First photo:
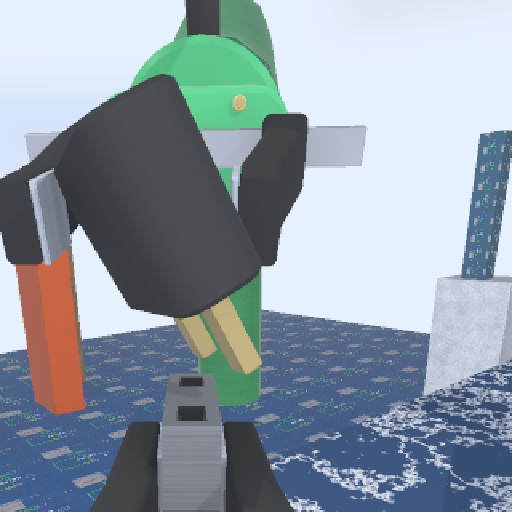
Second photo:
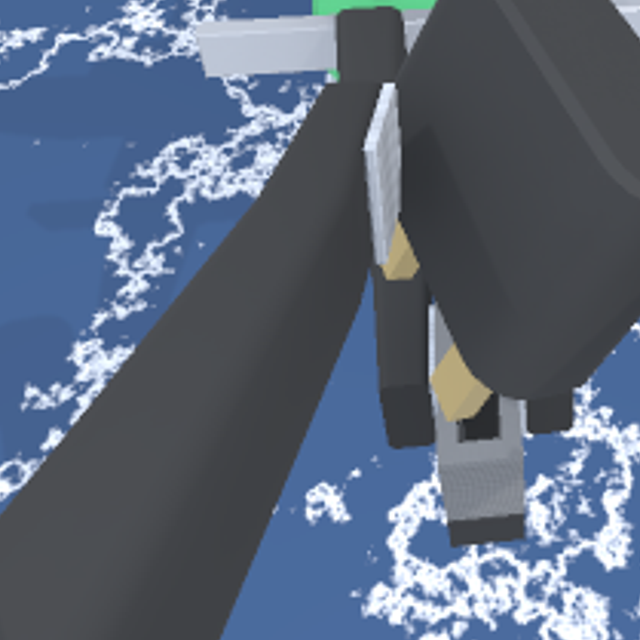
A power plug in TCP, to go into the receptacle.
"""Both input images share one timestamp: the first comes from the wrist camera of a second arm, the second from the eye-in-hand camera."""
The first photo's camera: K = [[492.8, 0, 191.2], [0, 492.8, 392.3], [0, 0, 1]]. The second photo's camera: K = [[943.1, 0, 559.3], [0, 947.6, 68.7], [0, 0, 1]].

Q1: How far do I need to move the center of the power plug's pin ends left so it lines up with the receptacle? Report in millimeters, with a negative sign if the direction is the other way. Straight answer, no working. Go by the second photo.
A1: -7

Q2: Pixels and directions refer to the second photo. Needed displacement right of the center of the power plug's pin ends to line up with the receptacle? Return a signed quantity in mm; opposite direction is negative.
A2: 7

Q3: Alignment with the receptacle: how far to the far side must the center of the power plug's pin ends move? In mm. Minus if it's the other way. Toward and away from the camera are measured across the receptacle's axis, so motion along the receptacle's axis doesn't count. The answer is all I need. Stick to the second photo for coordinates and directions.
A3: 1

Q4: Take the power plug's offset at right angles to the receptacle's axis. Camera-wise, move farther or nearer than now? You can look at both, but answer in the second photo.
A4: Farther

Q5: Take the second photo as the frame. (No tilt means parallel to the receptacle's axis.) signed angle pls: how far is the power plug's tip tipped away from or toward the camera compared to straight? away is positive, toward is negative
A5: -4°

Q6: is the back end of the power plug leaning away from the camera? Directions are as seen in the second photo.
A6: yes

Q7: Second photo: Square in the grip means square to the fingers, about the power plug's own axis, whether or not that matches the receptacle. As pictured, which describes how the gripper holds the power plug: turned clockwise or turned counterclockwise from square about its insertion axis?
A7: It's held turned counterclockwise from square.

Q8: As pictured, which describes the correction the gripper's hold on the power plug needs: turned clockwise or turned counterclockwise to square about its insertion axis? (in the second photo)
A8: It needs to be turned clockwise.

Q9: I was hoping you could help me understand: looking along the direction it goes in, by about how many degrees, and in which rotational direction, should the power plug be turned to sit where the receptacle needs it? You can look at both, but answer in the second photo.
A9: 22° clockwise

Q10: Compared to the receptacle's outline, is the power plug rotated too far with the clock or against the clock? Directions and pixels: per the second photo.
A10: against

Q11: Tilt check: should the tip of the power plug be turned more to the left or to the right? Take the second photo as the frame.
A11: right

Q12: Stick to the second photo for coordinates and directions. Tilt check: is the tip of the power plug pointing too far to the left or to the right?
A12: left
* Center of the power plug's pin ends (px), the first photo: (225, 360)
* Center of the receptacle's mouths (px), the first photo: (191, 395)
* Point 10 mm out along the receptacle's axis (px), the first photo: (191, 350)
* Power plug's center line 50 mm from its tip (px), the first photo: (101, 132)
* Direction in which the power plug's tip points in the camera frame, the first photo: [0.47, 0.80, 0.36]
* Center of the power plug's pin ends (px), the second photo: (418, 328)
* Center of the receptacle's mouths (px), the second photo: (474, 338)
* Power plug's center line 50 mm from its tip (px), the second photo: (599, 53)
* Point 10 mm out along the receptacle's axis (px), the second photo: (470, 299)
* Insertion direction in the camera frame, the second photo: [-0.01, 0.73, 0.68]
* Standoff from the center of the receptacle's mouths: 7 mm
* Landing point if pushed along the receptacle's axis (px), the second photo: (423, 356)
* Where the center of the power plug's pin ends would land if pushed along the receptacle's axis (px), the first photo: (224, 392)

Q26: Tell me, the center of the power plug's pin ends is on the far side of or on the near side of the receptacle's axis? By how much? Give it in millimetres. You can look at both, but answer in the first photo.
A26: Far side, 2 mm

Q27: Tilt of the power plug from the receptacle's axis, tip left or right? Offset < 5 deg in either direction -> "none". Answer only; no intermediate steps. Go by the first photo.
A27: Right

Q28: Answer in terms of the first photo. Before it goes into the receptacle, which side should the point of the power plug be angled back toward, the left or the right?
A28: It should be angled back toward the left.
